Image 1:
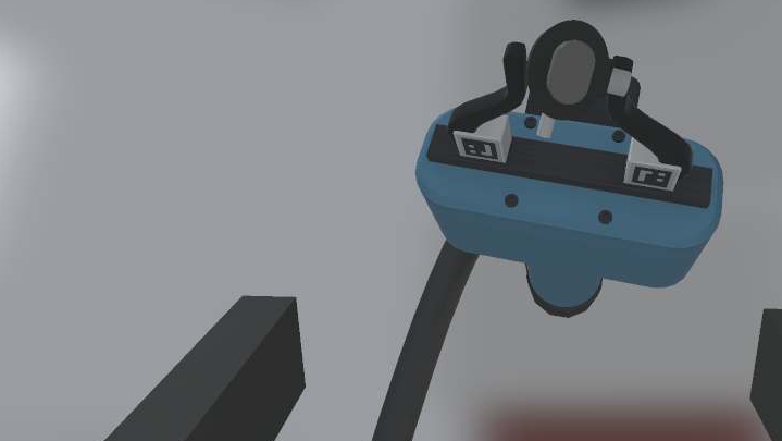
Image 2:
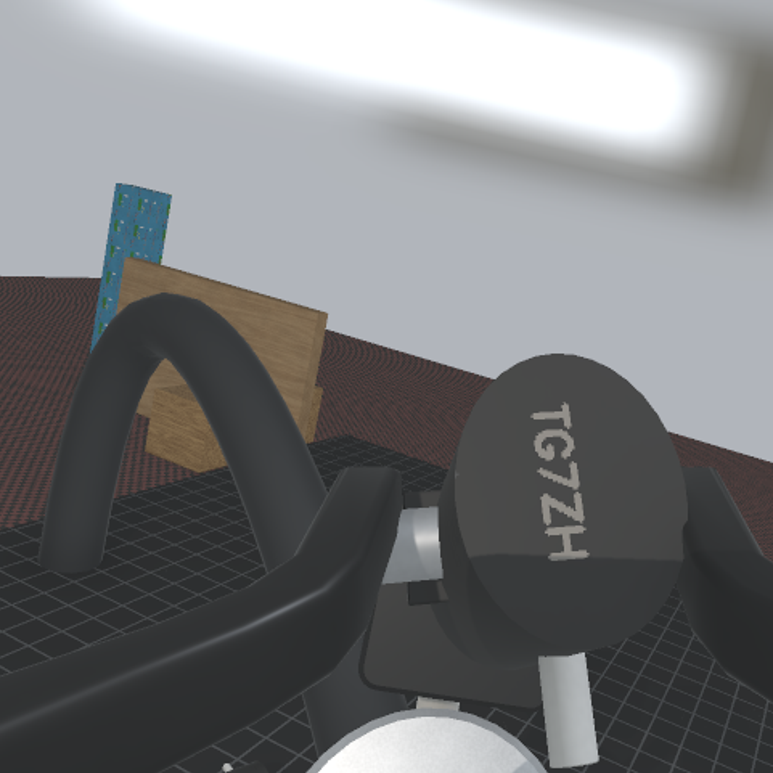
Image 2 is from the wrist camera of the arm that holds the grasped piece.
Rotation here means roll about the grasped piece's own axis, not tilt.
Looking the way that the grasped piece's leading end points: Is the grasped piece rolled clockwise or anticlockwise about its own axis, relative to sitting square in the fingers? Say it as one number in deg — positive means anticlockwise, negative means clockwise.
7

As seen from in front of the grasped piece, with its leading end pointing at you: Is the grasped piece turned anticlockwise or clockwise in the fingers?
Clockwise

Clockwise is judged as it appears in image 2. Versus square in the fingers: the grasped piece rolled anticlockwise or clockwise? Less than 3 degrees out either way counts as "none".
Anticlockwise

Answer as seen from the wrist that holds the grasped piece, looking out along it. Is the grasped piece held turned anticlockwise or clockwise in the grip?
Anticlockwise
